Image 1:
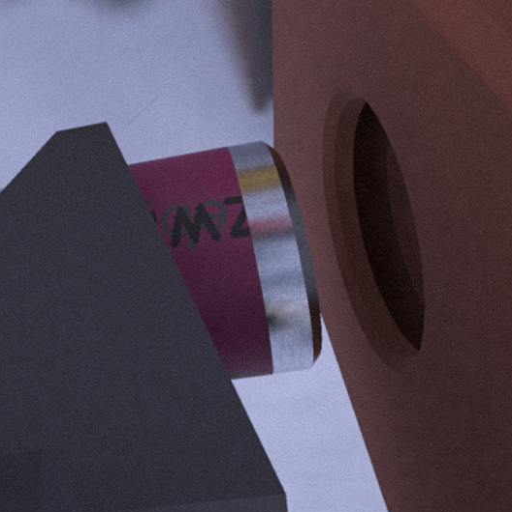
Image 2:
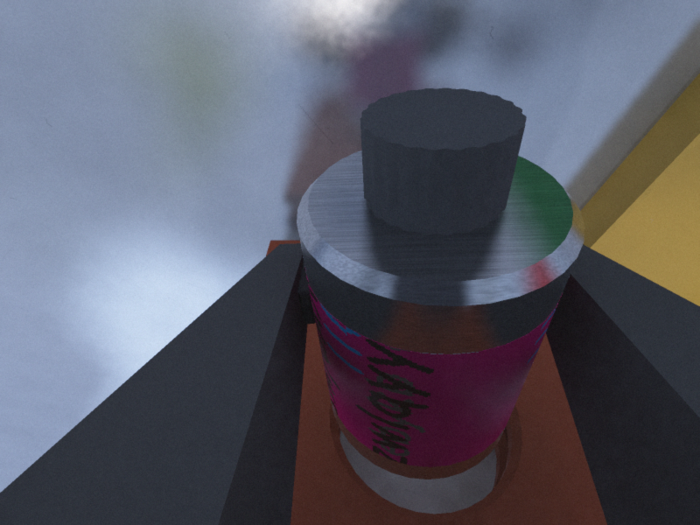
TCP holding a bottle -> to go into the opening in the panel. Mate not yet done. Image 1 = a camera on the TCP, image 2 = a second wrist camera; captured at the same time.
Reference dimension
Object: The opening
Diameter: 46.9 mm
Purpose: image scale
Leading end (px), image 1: (292, 249)
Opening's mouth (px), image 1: (362, 225)
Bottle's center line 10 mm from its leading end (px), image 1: (239, 257)
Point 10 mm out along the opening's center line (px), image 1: (306, 232)
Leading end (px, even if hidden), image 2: (416, 389)
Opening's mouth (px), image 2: (423, 411)
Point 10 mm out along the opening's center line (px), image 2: (427, 391)
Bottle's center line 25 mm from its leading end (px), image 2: (421, 324)
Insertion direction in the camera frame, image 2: [0.01, 0.76, 0.65]
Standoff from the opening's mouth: 12.7 mm
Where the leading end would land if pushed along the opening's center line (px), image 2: (411, 413)
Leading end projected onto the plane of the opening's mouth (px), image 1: (362, 240)
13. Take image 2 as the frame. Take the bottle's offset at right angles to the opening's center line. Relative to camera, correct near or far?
Far
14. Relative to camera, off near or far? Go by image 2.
Near
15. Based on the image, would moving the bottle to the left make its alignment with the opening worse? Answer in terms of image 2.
Yes
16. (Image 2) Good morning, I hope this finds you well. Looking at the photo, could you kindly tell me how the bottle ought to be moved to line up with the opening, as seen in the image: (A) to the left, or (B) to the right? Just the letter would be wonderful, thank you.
B
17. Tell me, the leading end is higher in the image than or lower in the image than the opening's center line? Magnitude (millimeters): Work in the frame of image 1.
2.6 mm lower
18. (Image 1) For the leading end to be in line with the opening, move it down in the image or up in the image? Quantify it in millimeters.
2.6 mm up
